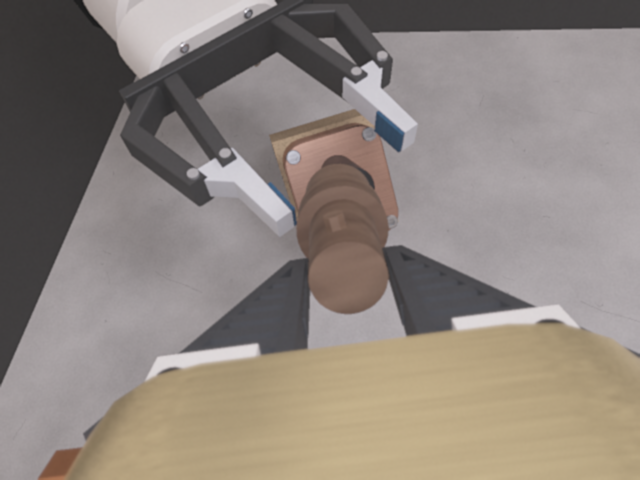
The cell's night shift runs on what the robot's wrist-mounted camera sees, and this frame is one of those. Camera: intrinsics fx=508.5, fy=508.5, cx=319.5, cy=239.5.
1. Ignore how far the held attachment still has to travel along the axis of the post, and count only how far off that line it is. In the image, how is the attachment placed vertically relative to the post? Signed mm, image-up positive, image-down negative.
-1 mm
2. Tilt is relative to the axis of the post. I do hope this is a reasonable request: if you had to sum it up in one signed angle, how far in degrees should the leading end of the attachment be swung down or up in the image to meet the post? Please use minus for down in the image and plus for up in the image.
-4°
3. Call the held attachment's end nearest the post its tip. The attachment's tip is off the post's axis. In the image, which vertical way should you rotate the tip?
Down
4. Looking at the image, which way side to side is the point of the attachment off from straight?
Right
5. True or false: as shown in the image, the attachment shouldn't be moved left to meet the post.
True
